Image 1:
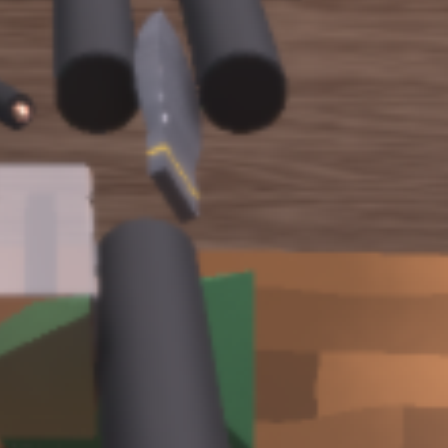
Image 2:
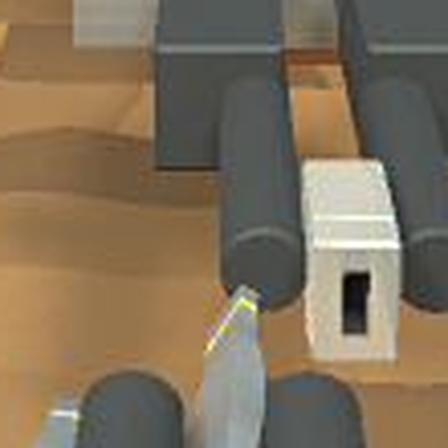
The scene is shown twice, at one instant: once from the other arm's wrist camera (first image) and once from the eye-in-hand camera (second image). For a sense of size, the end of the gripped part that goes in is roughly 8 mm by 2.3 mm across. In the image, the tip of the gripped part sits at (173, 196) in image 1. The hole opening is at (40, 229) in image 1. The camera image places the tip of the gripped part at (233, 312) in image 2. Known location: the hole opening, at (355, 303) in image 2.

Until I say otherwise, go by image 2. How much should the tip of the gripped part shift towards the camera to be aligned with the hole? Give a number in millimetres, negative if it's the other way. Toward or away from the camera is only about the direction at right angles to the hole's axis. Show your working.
Image 2: tip at (233, 312), hole at (355, 303)
Image 1: tip at (173, 196), hole at (40, 229)
Let g be the gap along the axis, d the offset away from image 2's camera, and s the offset to the right in image 2
s ≈ -15.3 mm
In image 2 it looks -1.1 mm out along the axis: 0.51 g + 0.86 d + 0.06 s = -1.1
In image 1 it looks 3.7 mm out along the axis: 0.55 g - 0.83 d + 0.08 s = 3.7
Solving: g = 4.6 mm, d = -2.9 mm
Answer: -2.9

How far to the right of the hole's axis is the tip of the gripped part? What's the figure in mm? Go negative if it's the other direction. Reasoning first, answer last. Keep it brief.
Tip at (233, 312), hole at (355, 303)
Gap along the axis ≈ 4.5 mm
Pushed straight in, it lands at (233, 293)
Its miss has a component of 121.2 px to the left
Scale that way ≈ 7.92 px/mm
Offset = 121.2 / 7.92 = 15.3 mm
Answer: -15.3

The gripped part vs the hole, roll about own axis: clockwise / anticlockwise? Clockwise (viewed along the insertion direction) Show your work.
Across its tip, its midline runs from (225, 307) to (241, 316)
Matched to the hole, that would run from (224, 311) to (242, 312)
So it's rolled about 31° clockwise
Answer: Clockwise

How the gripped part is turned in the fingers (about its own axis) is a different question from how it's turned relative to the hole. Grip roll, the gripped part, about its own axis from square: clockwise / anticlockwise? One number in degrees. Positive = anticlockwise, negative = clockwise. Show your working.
Across its tip, its midline runs from (225, 307) to (241, 316)
Square in the fingers, that would run from (224, 311) to (242, 312)
So it's rolled about 31° clockwise
Answer: -31

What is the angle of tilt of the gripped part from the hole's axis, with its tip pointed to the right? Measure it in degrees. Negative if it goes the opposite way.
3

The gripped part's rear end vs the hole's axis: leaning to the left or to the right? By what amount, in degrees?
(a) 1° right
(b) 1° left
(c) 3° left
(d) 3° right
c

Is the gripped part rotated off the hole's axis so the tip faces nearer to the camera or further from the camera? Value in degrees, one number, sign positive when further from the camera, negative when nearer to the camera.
1
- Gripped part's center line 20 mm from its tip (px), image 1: (169, 108)
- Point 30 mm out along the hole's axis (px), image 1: (40, 100)
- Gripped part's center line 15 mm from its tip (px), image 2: (227, 380)
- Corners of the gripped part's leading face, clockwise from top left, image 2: (242, 282), (258, 291), (224, 341), (209, 332)
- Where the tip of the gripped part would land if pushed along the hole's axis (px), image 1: (177, 218)

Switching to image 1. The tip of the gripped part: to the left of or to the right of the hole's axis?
Right
